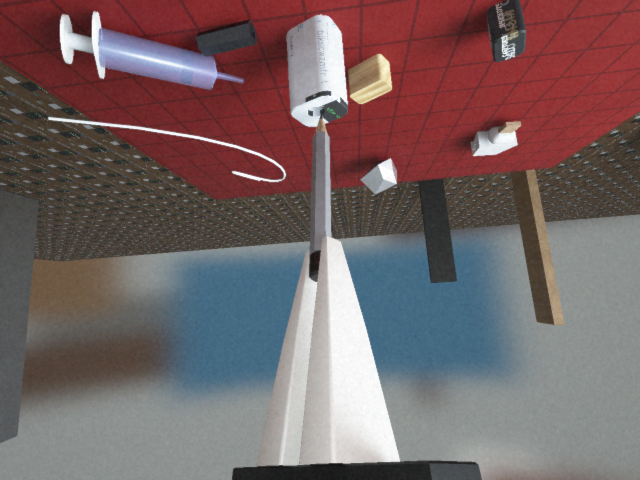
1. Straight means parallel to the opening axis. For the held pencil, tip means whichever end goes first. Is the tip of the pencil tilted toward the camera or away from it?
away
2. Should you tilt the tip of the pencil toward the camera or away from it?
toward
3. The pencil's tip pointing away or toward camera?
away
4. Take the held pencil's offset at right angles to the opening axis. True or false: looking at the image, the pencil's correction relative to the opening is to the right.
False
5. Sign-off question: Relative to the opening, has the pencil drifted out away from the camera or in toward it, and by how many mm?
Out away from the camera, 4.1 mm
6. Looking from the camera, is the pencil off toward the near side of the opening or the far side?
Far side
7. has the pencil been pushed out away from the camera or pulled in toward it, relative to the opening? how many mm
pushed out away from the camera, 4.1 mm
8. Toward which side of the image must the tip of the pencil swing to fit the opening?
Left
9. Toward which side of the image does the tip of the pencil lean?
Right
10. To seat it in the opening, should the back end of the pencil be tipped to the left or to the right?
right
